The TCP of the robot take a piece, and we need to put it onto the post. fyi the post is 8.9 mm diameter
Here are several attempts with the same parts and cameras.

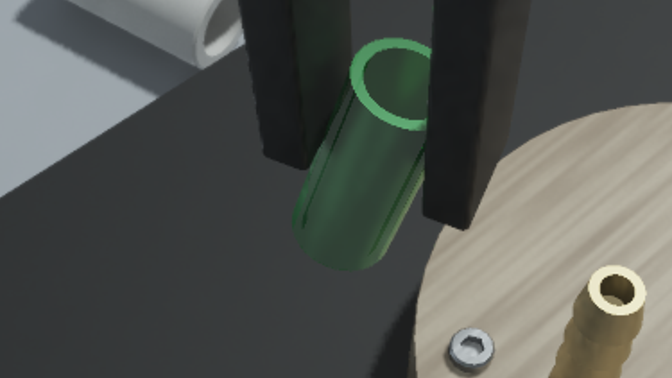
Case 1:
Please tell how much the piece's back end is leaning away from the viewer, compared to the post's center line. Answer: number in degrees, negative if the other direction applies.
3
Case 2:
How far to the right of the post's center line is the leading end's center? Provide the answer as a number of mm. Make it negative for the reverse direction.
-34
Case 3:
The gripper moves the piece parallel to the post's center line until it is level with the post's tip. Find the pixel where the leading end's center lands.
(339, 248)

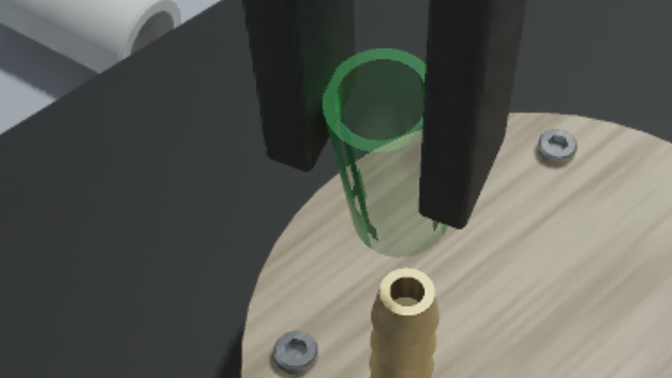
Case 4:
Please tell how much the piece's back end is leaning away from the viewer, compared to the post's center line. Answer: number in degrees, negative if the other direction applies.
-11
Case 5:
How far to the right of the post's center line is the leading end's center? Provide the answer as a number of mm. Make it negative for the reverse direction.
-1
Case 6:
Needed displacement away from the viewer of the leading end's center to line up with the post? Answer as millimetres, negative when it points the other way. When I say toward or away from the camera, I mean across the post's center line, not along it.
-3
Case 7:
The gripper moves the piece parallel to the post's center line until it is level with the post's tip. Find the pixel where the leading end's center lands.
(398, 270)

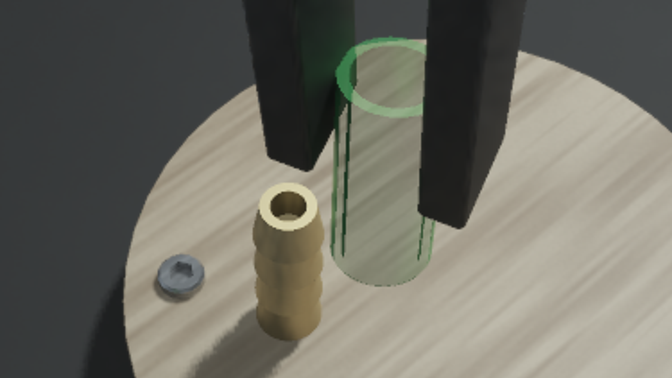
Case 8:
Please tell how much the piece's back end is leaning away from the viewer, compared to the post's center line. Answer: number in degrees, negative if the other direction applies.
7
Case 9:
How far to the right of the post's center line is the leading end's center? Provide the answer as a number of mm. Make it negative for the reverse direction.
11
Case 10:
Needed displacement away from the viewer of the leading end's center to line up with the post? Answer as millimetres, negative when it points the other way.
7
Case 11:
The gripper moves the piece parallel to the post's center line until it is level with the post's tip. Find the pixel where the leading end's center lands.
(380, 258)

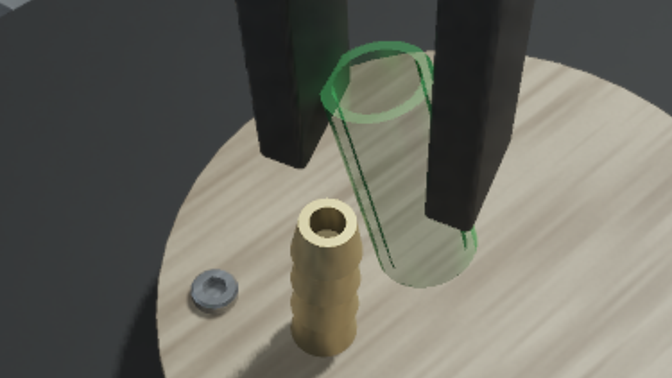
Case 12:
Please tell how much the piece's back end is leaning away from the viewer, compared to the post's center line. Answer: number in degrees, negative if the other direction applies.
5
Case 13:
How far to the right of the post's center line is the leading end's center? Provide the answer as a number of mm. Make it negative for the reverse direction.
12
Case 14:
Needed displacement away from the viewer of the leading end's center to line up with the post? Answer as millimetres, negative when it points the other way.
4
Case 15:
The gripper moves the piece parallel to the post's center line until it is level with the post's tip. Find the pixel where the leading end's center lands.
(426, 256)
